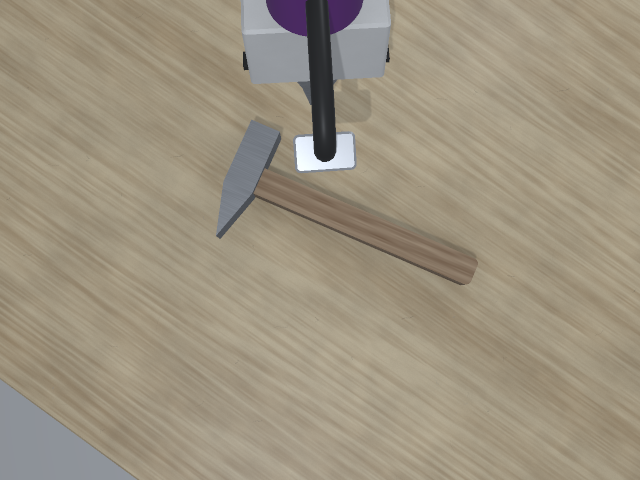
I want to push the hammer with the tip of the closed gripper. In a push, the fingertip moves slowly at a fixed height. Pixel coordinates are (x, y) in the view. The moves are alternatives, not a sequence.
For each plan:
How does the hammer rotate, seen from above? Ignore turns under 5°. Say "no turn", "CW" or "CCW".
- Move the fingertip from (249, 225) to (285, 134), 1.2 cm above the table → CCW
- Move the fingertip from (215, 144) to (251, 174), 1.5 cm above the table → no turn
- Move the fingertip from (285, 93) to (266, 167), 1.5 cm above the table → no turn
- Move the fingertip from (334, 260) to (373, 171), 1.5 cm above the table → CCW
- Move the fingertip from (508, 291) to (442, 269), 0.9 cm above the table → no turn
